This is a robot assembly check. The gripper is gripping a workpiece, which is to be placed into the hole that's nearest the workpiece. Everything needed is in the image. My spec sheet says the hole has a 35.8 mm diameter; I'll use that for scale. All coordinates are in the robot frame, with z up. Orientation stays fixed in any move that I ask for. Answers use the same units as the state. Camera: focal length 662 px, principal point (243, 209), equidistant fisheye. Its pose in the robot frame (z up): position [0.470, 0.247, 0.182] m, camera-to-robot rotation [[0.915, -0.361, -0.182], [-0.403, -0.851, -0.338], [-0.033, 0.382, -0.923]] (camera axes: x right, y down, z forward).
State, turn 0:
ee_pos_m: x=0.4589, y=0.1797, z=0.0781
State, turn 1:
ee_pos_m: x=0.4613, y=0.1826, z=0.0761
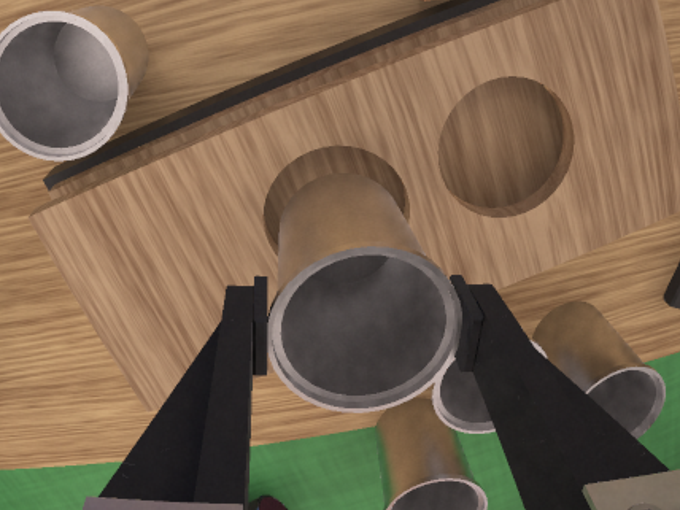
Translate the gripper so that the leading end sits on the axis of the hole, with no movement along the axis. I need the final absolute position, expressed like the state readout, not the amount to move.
x=0.4613, y=0.1826, z=0.0761
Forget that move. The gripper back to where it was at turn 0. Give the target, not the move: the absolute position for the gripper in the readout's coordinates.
x=0.4589, y=0.1797, z=0.0781
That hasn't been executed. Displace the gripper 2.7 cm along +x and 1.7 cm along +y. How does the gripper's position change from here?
x=0.0270, y=0.0170, z=0.0000
